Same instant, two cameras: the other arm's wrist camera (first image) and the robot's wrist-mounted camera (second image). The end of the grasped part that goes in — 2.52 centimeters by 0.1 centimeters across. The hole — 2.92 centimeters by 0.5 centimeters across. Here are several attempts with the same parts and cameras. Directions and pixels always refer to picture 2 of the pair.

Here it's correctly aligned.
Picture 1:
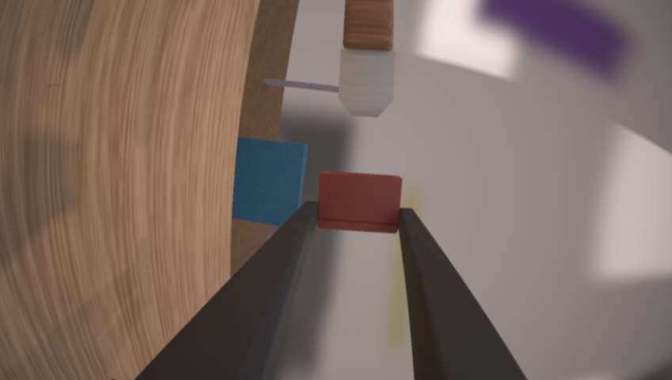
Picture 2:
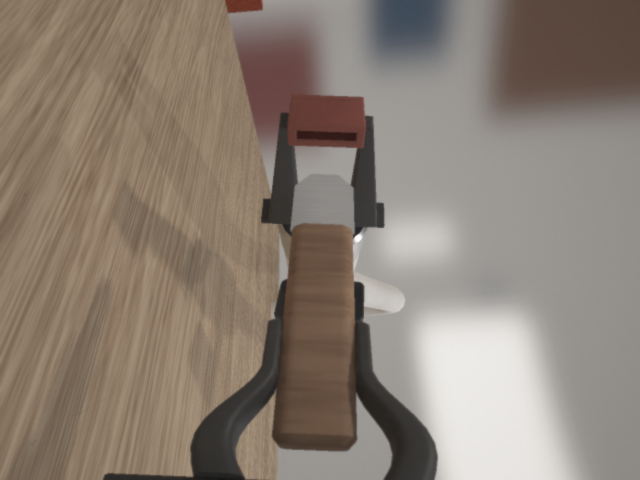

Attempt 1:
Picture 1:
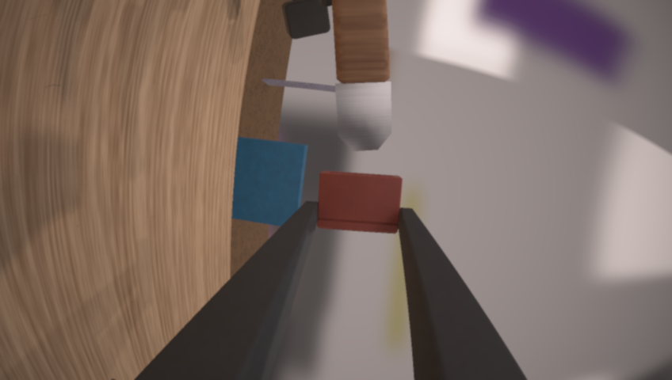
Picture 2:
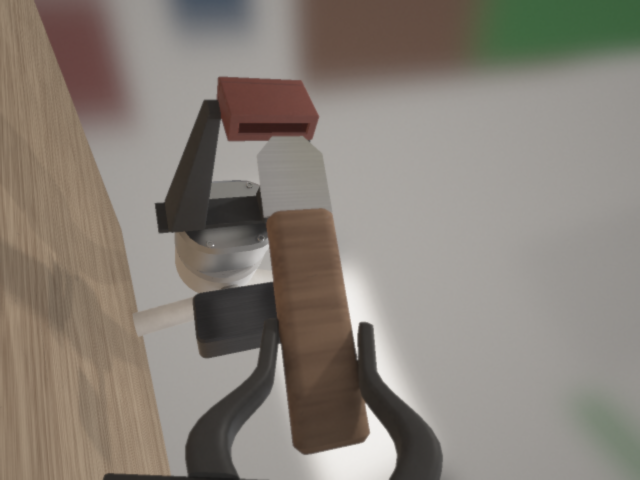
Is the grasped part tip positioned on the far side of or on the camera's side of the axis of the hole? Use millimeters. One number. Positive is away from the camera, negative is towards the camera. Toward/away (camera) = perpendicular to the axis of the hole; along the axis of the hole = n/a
-4.1
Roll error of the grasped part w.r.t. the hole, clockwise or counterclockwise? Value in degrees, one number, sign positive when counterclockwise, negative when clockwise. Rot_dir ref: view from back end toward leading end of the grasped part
7
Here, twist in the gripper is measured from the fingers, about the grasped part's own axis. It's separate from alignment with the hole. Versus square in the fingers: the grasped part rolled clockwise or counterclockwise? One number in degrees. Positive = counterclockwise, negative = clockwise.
-12
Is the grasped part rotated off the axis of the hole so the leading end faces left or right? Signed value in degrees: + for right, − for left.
12
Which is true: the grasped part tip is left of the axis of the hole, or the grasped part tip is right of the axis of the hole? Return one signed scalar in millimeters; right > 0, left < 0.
3.6
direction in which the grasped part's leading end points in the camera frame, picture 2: [-0.15, -0.94, 0.29]
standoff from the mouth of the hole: 11.1 mm
